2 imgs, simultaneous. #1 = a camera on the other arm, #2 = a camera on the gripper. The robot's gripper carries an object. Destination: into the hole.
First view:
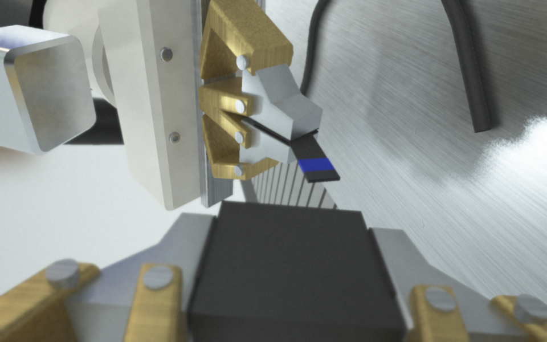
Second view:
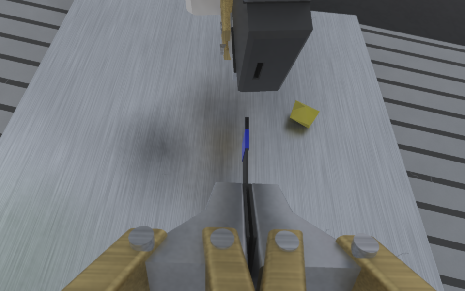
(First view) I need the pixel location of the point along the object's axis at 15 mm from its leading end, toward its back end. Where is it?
(307, 151)
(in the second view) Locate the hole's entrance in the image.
(258, 71)
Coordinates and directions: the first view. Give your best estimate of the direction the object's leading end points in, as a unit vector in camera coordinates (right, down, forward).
[0.21, 0.58, -0.79]
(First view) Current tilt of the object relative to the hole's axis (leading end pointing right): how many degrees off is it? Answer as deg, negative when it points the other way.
13
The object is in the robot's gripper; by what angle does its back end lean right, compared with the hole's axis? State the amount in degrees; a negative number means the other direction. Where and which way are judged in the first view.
-13
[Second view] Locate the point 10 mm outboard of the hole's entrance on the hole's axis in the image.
(261, 105)
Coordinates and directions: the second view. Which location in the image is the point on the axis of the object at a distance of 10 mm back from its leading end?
(245, 155)
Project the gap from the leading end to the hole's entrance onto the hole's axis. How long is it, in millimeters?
13.1 mm
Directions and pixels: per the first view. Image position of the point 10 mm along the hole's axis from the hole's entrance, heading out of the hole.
(291, 194)
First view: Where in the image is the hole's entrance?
(292, 217)
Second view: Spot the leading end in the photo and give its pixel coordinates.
(245, 125)
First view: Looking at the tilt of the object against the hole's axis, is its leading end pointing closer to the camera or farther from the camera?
farther
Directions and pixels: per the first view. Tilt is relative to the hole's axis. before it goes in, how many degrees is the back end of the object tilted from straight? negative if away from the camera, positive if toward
+9°
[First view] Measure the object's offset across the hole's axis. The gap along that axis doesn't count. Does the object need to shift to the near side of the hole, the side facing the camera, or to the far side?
far
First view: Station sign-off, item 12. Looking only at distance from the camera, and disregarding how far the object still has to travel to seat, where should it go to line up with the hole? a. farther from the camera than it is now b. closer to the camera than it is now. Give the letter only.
a
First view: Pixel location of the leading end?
(324, 180)
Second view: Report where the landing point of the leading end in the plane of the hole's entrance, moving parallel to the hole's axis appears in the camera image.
(242, 85)
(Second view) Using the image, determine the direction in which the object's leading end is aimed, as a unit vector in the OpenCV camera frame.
[0.03, -0.90, 0.44]
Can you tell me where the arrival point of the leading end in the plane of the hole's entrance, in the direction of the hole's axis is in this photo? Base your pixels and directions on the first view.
(330, 208)
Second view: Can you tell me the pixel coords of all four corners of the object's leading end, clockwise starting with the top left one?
(245, 117), (248, 117), (245, 132), (242, 132)
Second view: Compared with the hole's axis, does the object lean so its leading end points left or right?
right
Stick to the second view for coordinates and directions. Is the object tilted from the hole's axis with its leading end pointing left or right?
right
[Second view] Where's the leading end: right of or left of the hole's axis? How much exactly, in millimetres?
5.0 mm left
